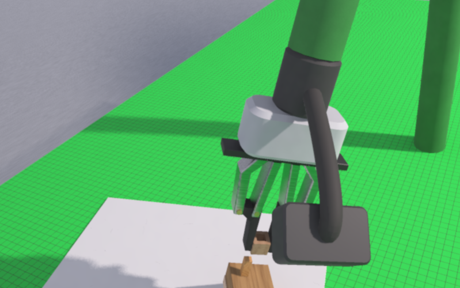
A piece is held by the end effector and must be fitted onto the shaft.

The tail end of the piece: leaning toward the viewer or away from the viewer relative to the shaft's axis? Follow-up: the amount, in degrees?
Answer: 6° toward

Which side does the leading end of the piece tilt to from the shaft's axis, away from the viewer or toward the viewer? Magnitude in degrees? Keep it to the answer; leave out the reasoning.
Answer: 6° away

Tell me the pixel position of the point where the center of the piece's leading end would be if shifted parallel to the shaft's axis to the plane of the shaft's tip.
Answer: (253, 262)

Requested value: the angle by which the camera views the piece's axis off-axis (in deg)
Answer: 44

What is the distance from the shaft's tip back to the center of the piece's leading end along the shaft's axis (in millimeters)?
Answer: 17

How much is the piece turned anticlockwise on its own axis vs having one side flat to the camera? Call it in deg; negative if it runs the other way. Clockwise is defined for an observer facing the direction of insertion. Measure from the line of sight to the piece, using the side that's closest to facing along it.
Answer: 21

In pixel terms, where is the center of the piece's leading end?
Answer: (257, 248)

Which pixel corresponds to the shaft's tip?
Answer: (248, 258)

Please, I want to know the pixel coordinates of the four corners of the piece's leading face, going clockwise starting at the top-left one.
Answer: (248, 241), (264, 242), (267, 255), (250, 254)

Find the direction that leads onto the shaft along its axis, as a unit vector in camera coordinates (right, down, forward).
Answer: [-0.21, 0.87, 0.44]

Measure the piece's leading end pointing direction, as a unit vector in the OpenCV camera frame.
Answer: [-0.19, 0.83, 0.53]
